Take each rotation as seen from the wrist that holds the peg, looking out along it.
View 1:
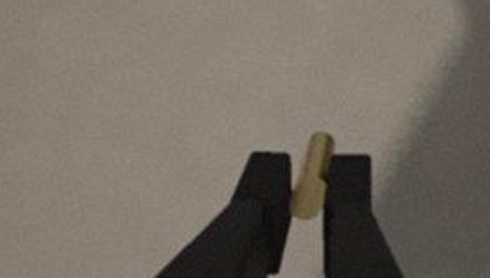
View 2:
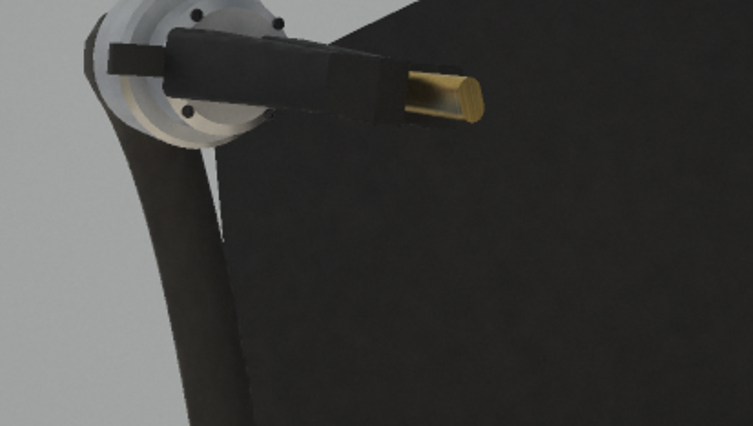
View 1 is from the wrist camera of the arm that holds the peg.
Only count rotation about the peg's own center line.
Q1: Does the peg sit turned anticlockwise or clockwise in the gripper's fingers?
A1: clockwise
